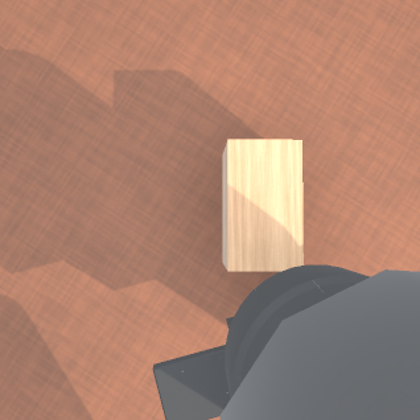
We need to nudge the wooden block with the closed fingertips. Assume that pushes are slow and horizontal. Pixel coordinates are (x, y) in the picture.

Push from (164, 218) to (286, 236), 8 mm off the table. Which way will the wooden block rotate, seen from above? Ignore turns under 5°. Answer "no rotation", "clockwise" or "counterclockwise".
counterclockwise

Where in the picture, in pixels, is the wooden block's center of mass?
(258, 206)
